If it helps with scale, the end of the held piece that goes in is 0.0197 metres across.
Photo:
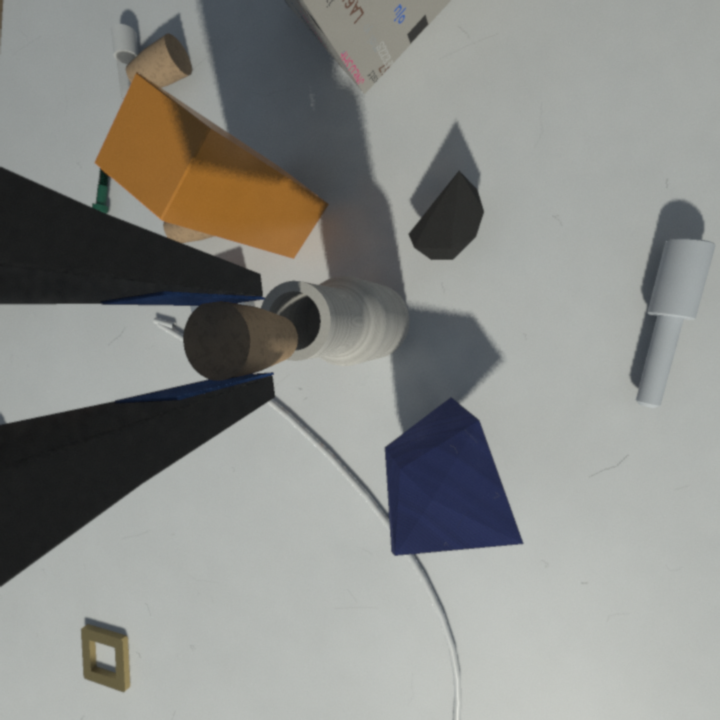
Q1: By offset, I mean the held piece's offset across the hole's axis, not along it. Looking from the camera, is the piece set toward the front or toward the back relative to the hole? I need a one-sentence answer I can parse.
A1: It is set toward the back.
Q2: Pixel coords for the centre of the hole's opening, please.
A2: (293, 321)
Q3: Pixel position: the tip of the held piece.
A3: (277, 338)
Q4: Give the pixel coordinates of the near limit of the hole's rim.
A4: (320, 320)
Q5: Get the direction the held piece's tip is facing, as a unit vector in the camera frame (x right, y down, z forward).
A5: [0.33, -0.06, 0.94]
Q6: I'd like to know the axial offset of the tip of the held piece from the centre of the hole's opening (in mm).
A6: 6 mm
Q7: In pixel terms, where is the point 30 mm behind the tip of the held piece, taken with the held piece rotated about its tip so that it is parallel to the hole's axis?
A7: (219, 342)
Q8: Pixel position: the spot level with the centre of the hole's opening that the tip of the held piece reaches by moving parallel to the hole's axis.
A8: (286, 338)
